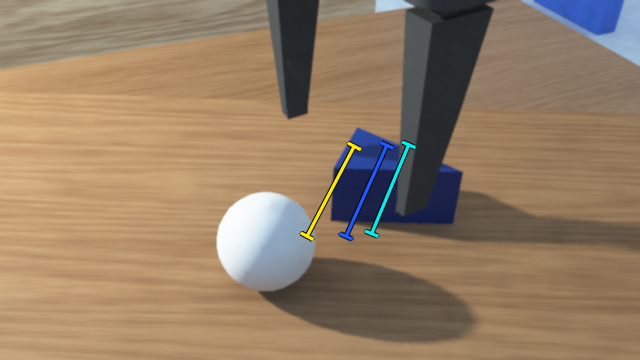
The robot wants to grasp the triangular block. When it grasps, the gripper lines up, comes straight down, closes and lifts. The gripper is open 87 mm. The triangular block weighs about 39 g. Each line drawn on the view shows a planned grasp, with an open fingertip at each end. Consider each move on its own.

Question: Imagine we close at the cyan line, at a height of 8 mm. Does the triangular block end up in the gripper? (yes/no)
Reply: yes

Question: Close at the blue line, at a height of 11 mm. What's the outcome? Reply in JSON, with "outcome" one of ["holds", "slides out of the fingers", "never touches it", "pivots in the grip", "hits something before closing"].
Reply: {"outcome": "holds"}

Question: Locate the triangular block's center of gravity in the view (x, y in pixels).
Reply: (381, 181)
